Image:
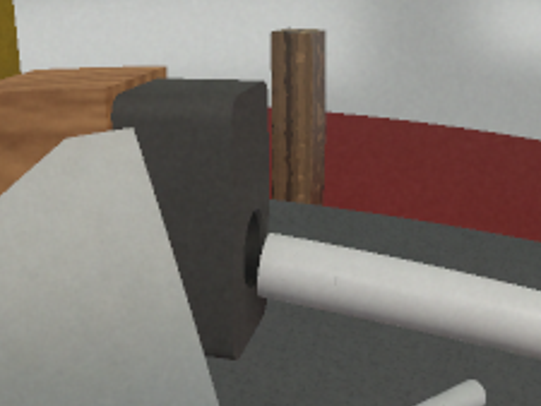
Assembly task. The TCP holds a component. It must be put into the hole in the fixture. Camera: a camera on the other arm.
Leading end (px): [264, 264]
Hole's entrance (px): [254, 248]
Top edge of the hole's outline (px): [257, 212]
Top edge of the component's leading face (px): [270, 232]
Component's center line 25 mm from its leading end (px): [355, 283]
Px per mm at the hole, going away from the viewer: 0.9
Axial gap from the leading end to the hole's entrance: 1.9 mm
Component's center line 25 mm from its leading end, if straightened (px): [356, 276]
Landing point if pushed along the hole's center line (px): [258, 263]
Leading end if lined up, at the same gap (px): [261, 249]
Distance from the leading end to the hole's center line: 7.6 mm
